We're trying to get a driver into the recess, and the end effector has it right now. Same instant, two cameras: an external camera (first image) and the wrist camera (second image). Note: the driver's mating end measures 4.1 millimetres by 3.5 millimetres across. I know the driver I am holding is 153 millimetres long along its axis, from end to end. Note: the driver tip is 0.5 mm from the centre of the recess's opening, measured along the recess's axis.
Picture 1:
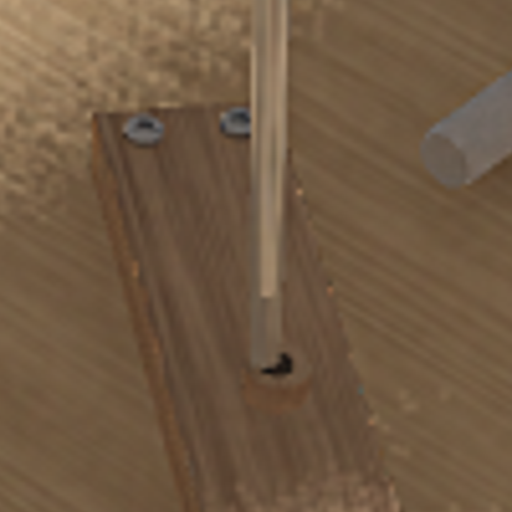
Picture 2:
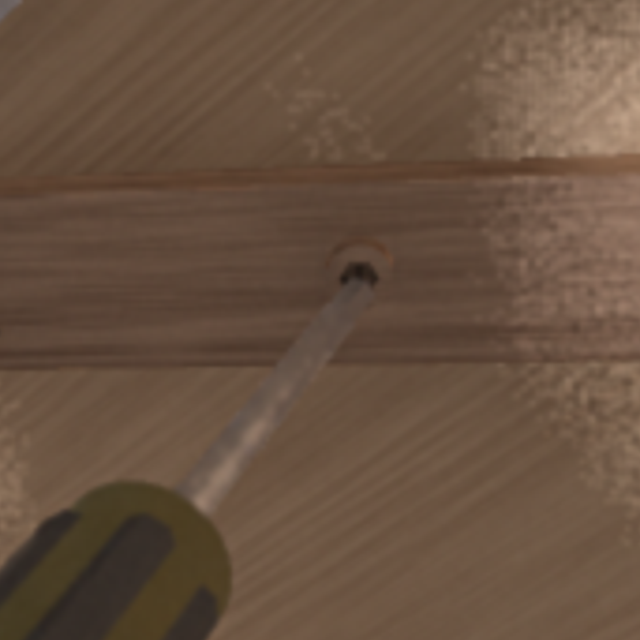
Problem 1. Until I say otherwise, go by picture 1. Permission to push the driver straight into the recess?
Not yet. Swing the driver's back end 3° right and 12° closer to the camera, pivoting on its tip. Roll it 5° counterclockwise, as seen from its back end. Shift the driver 1.6 mm right. Then guide it straight in.
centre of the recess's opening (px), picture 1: (277, 364)
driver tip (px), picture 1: (263, 361)
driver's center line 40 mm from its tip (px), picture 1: (269, 56)
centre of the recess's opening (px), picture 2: (359, 278)
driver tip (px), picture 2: (357, 292)
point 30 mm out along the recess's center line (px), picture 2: (358, 359)
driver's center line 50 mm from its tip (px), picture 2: (241, 440)
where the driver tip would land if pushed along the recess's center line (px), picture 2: (357, 291)
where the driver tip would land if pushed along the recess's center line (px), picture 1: (263, 364)

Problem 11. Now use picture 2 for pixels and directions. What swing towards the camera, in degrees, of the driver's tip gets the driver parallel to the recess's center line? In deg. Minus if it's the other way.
0
